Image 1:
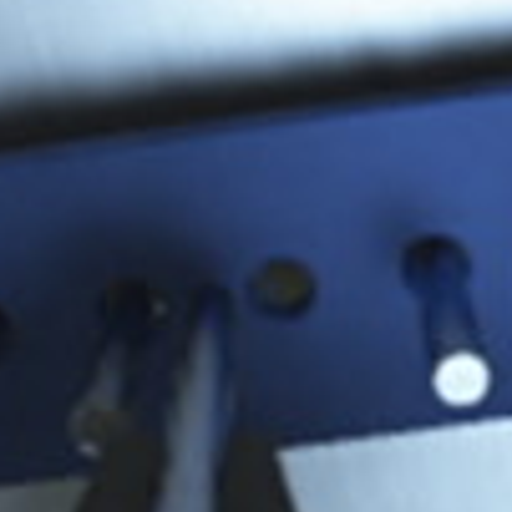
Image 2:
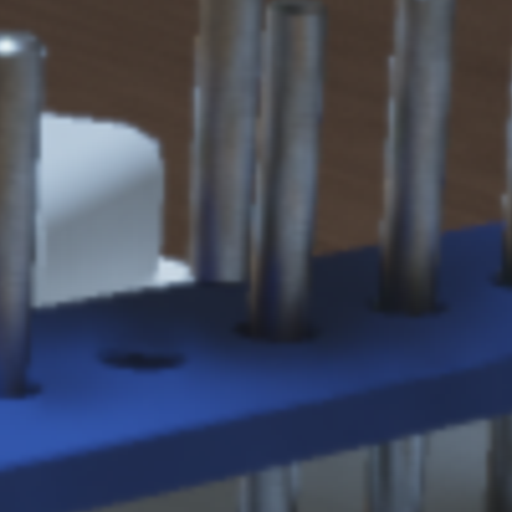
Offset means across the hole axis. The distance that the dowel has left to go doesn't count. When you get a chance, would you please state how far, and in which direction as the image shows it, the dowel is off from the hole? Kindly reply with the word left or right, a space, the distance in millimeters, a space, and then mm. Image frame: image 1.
left 6.9 mm
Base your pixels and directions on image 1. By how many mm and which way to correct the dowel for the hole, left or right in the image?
6.9 mm right
